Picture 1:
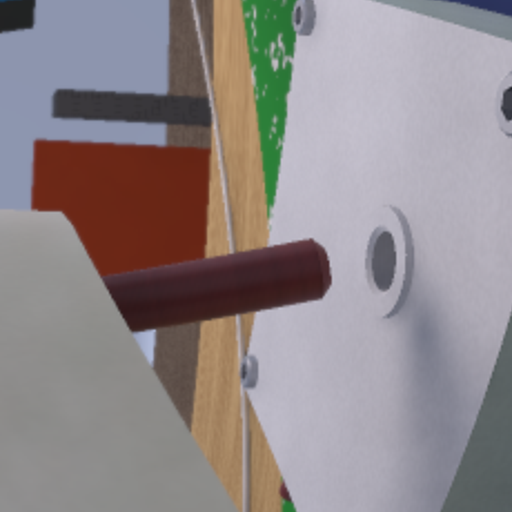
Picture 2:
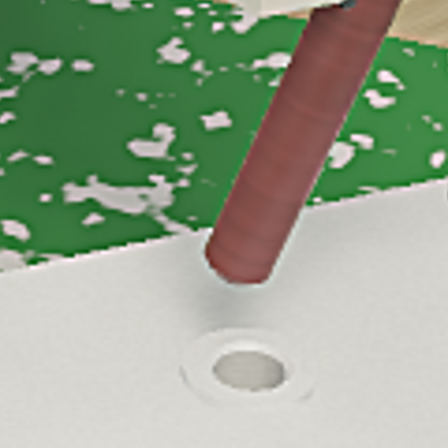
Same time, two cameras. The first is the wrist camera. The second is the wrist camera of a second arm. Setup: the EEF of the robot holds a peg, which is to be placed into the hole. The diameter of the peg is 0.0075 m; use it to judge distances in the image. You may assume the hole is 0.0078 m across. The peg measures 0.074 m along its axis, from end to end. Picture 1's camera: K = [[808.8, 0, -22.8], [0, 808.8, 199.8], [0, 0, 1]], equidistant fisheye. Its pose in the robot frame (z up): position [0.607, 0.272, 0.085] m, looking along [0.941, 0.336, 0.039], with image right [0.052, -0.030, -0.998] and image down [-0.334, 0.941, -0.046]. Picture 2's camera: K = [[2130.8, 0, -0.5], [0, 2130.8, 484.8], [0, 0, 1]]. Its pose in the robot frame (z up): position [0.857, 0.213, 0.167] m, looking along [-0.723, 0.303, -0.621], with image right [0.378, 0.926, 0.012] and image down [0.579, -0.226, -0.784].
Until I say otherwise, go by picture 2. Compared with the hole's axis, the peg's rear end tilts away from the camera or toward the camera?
away

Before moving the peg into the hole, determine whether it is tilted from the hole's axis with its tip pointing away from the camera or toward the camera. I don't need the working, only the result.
toward

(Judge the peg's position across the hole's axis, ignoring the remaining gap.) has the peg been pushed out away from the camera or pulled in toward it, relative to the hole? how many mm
pushed out away from the camera, 3 mm

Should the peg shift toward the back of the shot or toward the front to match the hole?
Toward the front

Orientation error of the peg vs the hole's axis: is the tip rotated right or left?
left

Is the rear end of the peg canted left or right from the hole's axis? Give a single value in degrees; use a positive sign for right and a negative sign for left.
17

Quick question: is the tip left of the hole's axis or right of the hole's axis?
left

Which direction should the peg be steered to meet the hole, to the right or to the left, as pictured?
It should be steered to the right.
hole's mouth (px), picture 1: (380, 261)
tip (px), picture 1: (326, 266)
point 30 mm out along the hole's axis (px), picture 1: (157, 253)
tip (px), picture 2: (232, 272)
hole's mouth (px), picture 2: (250, 366)
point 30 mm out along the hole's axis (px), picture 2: (276, 114)
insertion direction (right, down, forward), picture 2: [-0.01, 0.78, 0.62]
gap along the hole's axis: 9 mm
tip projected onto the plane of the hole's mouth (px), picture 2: (225, 346)
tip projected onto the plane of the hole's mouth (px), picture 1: (394, 268)

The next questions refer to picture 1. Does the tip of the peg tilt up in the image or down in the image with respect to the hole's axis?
up
